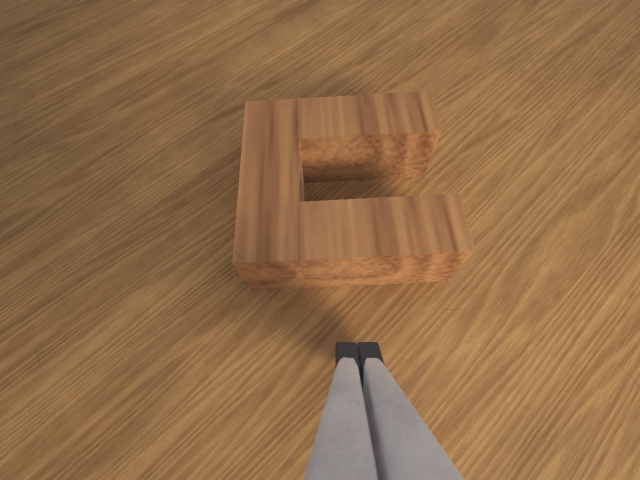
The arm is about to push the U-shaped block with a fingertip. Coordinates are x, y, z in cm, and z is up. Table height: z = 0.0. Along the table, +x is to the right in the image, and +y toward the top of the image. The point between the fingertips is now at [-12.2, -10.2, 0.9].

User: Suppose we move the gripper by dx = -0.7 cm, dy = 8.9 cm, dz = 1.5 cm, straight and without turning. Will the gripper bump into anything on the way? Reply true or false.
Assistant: true
